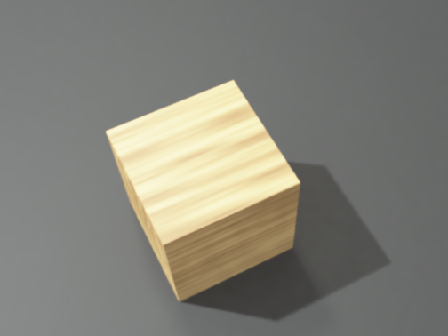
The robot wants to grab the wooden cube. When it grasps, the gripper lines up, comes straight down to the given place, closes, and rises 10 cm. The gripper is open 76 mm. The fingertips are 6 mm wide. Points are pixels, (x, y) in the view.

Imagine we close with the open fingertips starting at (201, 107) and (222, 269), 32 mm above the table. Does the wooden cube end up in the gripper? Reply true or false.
true
